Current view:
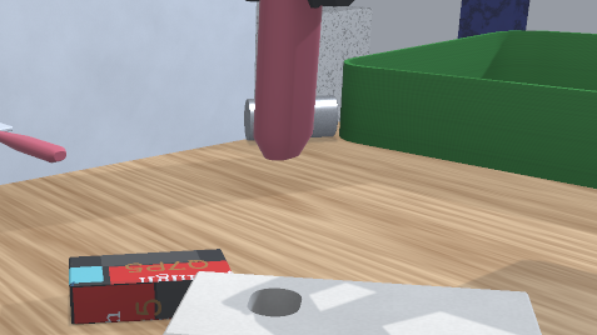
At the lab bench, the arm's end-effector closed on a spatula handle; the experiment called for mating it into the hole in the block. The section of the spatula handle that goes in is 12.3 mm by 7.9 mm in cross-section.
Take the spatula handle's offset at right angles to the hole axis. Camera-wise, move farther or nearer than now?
Nearer
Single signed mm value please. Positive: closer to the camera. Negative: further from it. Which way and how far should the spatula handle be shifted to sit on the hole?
6.3
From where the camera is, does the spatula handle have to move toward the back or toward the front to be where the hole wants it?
front
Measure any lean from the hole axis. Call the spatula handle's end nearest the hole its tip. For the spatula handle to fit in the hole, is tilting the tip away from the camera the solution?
No
